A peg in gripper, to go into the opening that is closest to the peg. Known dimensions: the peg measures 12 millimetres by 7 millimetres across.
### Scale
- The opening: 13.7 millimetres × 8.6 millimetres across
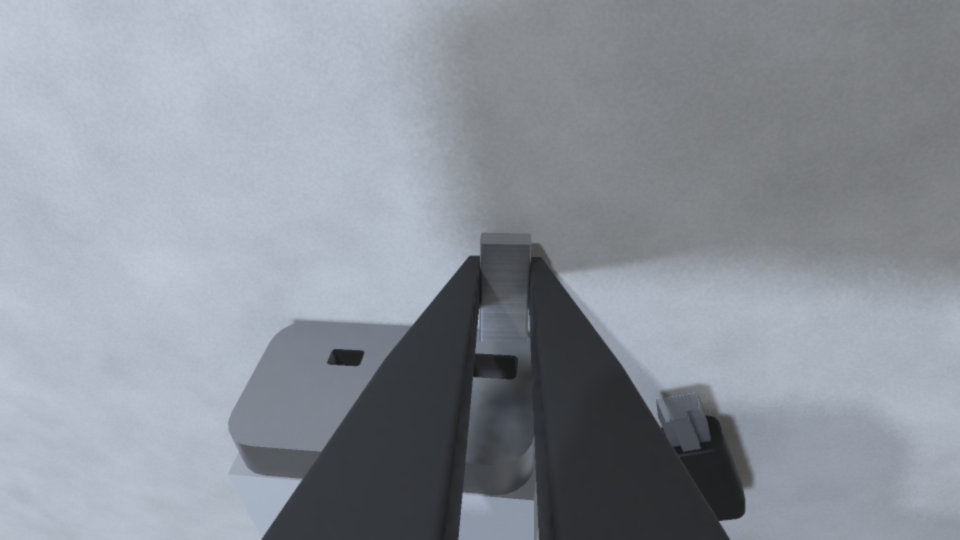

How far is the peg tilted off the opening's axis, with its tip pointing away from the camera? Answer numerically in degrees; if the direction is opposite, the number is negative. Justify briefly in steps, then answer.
Tip at (503, 335)
20 mm back along its center line: (505, 263)
If it were straight, that would be at (500, 273)
The difference has a component of 12.5 px away from the camera
At about 2.64 px/mm, that's 12.5 / 2.64 = 4.7 mm
Its back end leans asin(4.7 / 20) = 14° that way, so its tip points towards the camera
Answer: -14
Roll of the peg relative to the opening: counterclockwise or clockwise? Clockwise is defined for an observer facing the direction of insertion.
Counterclockwise
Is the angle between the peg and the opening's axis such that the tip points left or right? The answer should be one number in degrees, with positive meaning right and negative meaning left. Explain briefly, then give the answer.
Tip at (503, 335)
20 mm back along its center line: (505, 263)
If it were straight, that would be at (500, 273)
The difference has a component of 5.2 px right
At about 4.22 px/mm, that's 5.2 / 4.22 = 1.2 mm
Its back end leans asin(1.2 / 20) = 3° that way, so its tip points left
Answer: -3
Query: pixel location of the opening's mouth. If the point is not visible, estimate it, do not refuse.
(492, 366)
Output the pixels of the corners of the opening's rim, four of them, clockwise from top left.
(469, 352), (518, 355), (516, 379), (464, 376)
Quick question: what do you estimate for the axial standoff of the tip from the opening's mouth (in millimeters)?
13.0
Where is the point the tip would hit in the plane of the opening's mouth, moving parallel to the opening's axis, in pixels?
(505, 369)
